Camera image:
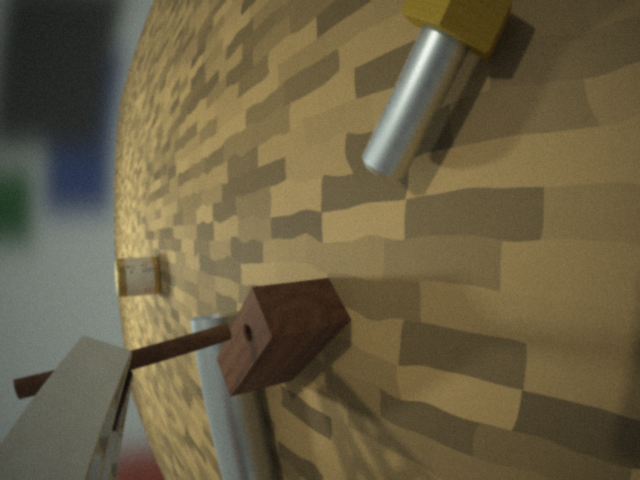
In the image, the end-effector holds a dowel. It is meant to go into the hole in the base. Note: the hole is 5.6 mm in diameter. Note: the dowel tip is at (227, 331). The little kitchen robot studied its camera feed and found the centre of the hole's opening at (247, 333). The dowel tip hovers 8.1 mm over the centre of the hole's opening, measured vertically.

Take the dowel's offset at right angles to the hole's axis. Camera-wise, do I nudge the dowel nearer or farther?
farther
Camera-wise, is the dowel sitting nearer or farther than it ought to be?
nearer
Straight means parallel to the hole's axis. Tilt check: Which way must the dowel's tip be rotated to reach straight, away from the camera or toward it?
The tip must be rotated 4° toward the camera.
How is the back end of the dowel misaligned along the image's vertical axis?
Tilted down
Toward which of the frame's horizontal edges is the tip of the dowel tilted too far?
Toward the top edge
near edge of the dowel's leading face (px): (230, 331)
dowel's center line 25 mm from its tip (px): (151, 354)
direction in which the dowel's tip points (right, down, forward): [0.74, -0.15, 0.66]
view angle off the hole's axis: 67°
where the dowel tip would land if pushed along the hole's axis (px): (251, 327)
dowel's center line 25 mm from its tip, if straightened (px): (147, 343)
